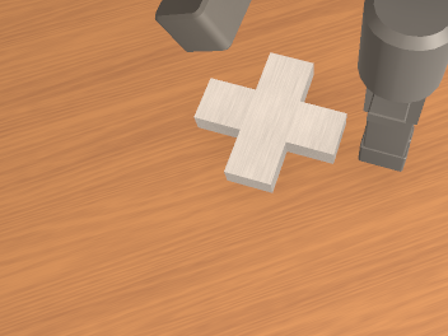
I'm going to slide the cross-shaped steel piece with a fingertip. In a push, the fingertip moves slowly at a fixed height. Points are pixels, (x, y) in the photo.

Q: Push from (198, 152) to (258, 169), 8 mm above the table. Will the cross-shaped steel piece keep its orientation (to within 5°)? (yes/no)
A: no
